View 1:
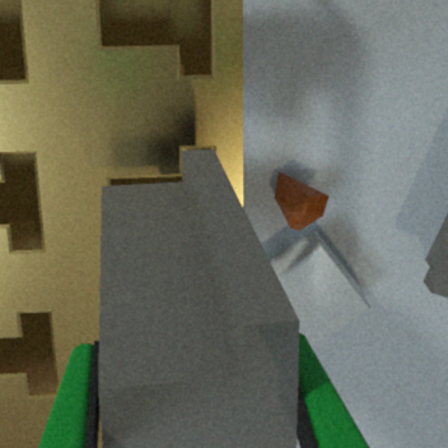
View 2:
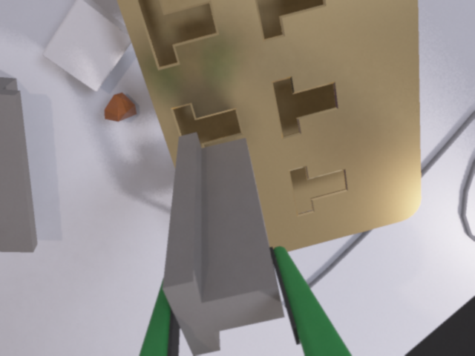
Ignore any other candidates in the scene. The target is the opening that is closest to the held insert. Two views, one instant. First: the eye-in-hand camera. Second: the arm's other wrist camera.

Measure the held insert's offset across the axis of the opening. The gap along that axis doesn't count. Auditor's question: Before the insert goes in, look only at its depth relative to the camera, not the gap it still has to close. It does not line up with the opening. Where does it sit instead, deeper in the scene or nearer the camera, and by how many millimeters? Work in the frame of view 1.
Nearer the camera, 7 mm
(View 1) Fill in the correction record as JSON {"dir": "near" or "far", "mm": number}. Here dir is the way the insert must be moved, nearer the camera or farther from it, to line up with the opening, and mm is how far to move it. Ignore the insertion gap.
{"dir": "far", "mm": 7}
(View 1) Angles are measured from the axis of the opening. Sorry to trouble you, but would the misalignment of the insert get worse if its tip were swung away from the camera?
Yes
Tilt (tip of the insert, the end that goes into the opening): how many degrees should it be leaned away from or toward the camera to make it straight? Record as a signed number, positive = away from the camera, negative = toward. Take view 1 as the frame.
-2°
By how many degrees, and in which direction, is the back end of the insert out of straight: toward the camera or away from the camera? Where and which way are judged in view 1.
2°, toward the camera
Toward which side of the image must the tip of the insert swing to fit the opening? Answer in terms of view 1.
Right
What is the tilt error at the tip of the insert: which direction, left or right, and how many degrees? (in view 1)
Left, 4°
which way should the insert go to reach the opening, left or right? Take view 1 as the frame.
right
